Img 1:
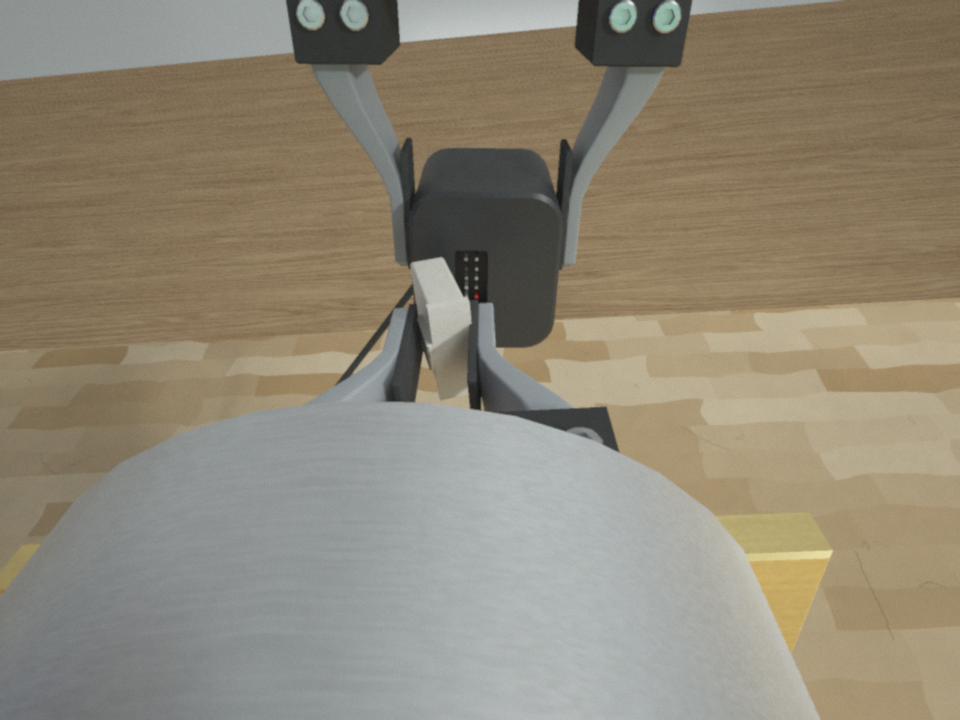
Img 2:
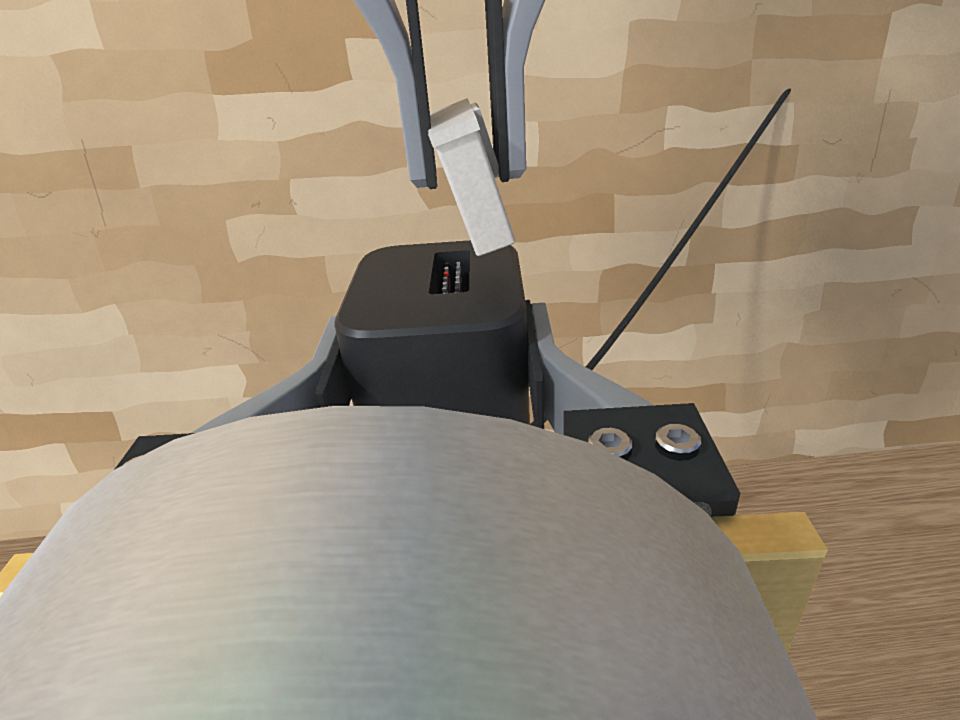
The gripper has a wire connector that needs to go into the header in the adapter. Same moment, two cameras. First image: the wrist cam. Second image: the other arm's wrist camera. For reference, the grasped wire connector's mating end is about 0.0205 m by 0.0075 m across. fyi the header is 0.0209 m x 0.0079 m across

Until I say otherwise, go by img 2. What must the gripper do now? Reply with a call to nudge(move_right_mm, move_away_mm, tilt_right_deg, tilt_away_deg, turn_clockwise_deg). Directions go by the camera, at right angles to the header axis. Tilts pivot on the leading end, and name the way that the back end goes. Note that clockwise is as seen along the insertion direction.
nudge(-8.7, 2.3, 15, -1, 4)

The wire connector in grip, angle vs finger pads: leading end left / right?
Right
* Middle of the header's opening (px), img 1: [471, 290]
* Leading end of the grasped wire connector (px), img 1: [432, 300]
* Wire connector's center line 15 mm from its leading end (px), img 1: [446, 334]
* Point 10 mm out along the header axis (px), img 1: [470, 311]
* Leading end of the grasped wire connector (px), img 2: [491, 231]
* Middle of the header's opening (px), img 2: [450, 270]
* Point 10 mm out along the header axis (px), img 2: [445, 223]
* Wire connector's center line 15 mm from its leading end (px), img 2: [464, 156]
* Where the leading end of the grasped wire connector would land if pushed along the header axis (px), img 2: [493, 271]
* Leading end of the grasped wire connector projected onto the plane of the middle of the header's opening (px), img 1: [434, 282]

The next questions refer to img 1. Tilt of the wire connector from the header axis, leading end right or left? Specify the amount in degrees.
15 deg left
